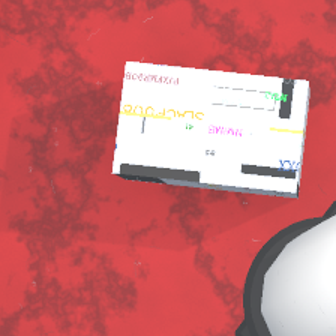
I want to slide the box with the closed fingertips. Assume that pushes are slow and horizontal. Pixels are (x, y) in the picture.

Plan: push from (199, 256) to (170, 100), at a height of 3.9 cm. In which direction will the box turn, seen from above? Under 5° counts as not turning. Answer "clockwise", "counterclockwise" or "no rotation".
clockwise
